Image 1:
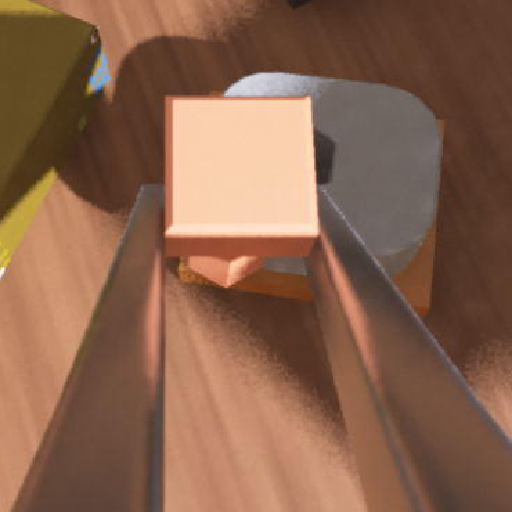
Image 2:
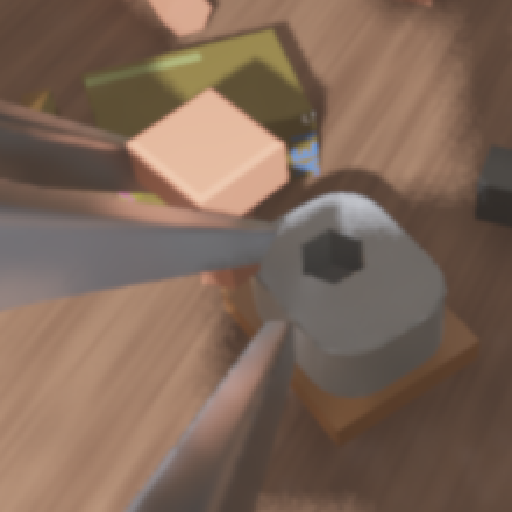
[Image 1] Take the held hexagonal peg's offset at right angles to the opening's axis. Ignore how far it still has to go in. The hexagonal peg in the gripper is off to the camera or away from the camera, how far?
To the camera, 19 mm.
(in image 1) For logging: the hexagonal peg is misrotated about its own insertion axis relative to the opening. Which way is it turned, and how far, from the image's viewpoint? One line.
counterclockwise 10 degrees
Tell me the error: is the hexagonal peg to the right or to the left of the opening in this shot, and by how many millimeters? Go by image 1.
To the left, 11 millimeters
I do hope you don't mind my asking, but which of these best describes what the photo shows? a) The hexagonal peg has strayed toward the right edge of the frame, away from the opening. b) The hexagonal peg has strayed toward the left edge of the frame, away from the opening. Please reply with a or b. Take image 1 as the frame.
b
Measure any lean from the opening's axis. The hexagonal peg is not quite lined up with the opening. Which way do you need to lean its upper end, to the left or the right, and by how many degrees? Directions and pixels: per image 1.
To the left, 4°
